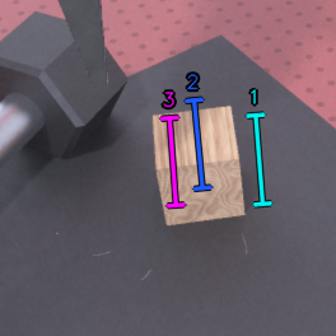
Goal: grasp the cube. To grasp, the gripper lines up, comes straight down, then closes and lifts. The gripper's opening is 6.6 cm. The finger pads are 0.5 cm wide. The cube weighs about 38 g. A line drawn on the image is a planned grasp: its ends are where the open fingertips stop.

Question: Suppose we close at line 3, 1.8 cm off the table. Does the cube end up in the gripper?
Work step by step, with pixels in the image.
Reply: Open fingertips: (169, 118) and (176, 205)
Way in: clear.
The fingers overlap it by 2.2 cm from their tips.
Width at the pads: 4.0 cm
Once gripped, the pads press on it about 5° from head-on.
Weight: about 38 g
Center of mass: (198, 165), 1.3 cm horizontally from the middle of where it's gripped
The pads can hold that.
Answer: Yes
